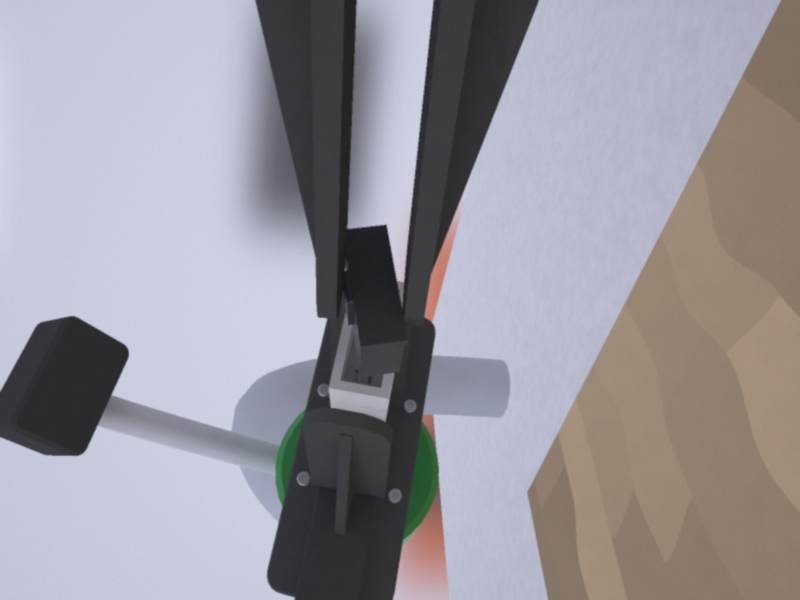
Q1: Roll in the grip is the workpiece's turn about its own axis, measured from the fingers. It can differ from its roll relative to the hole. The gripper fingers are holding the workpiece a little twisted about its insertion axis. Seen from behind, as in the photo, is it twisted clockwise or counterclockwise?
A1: Counterclockwise

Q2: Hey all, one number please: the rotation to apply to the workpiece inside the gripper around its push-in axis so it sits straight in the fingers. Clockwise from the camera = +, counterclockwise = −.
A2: 13°

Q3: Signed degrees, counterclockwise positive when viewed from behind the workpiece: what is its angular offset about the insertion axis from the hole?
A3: +19

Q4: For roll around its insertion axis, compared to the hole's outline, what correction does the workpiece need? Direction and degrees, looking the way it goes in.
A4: Clockwise 19°
